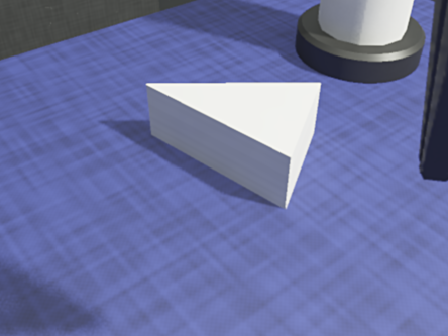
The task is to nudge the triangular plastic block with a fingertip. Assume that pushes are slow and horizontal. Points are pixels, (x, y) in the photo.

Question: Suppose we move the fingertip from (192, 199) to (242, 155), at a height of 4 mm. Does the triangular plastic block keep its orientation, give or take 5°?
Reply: Yes
